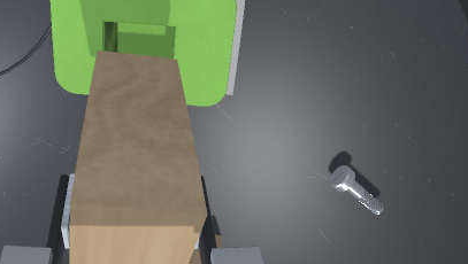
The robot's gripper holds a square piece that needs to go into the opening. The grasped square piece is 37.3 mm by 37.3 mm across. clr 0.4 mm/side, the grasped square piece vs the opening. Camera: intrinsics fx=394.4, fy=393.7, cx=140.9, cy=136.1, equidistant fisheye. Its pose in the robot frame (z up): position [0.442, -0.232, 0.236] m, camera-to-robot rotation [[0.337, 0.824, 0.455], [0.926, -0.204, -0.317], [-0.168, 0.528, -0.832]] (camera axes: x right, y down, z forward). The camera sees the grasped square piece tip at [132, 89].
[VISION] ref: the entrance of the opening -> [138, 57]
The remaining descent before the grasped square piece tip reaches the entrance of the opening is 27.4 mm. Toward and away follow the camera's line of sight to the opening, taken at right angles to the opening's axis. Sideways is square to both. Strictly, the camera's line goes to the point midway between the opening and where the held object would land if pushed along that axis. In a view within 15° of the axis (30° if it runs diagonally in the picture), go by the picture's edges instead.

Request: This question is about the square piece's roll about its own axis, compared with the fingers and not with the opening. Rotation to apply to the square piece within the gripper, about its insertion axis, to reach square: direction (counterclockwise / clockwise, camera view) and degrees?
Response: counterclockwise, 7°

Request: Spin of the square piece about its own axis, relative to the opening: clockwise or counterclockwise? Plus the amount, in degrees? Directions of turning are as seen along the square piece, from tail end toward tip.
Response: 7° clockwise

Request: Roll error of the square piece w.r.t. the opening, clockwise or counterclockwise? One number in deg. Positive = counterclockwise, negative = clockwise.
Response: -7

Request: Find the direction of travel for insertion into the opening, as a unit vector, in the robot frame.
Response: [0.00, 0.00, -1.00]

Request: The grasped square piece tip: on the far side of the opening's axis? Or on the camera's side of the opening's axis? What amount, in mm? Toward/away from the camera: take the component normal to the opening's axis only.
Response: 4.6 mm to the far side

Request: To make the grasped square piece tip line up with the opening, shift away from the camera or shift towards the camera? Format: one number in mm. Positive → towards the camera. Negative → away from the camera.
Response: 4.6

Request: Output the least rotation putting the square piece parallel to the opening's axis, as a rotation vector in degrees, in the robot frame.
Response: [8, -8, 0]

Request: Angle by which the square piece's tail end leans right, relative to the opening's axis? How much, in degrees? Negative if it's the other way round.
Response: 12

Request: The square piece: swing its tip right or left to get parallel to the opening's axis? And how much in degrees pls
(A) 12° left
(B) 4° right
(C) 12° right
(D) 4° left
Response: C

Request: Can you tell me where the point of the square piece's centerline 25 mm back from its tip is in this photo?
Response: [132, 118]

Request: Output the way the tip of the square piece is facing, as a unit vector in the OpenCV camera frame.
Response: [-0.02, -0.60, 0.80]

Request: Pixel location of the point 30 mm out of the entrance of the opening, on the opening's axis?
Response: [127, 80]

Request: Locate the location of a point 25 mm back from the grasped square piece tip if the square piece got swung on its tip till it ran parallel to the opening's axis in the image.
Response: [121, 113]

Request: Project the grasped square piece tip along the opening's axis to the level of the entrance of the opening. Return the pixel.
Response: [141, 67]

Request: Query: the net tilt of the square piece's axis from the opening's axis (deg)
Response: 12
